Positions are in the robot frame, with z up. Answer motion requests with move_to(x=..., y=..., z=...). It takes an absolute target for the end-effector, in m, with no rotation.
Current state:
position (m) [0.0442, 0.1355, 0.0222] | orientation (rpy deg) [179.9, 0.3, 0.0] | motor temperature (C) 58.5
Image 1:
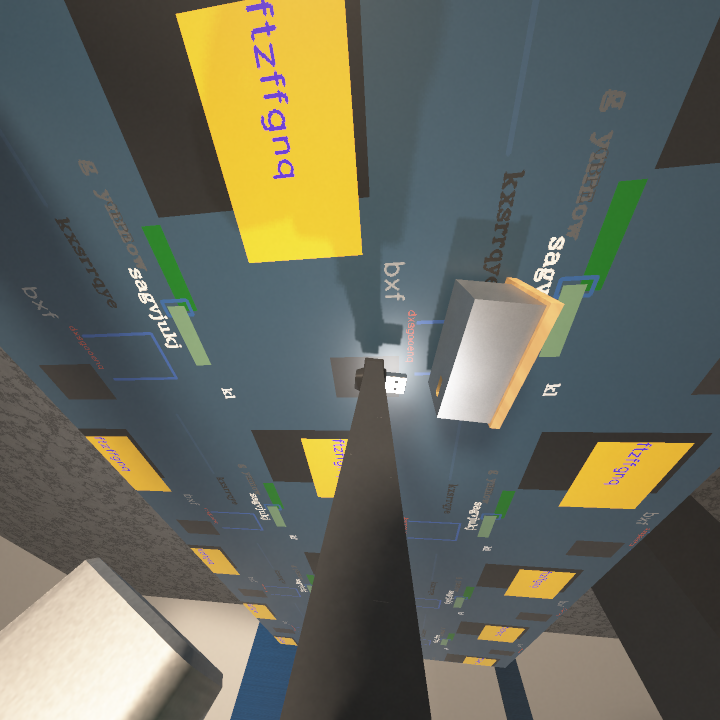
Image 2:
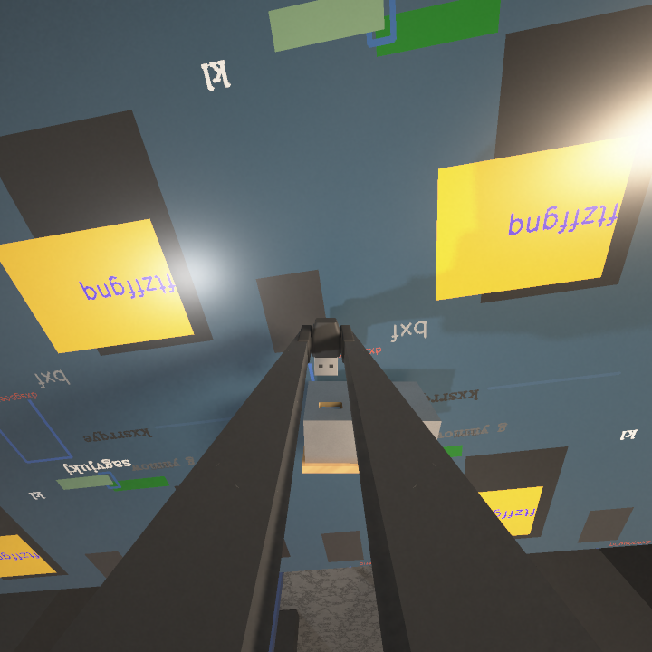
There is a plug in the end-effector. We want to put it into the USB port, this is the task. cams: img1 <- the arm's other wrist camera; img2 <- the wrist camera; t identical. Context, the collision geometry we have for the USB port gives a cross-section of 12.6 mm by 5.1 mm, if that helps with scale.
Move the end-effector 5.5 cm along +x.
move_to(x=0.0992, y=0.1355, z=0.0222)
